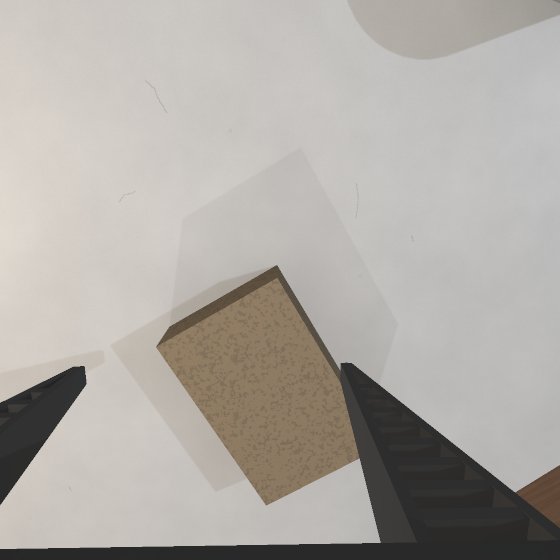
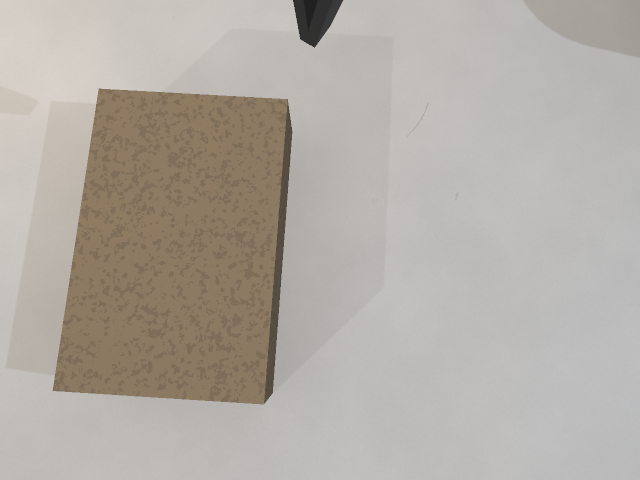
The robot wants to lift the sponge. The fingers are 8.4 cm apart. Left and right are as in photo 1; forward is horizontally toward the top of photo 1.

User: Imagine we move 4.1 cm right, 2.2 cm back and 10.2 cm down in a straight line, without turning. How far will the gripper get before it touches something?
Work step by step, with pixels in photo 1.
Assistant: Path of the gripper's tip: (213, 373) to (312, 329)
Height above the table: 10.9 cm to 0.7 cm
After 8.7 cm, a finger hits the sponge at (215, 343).
Answer: About 8.7 cm
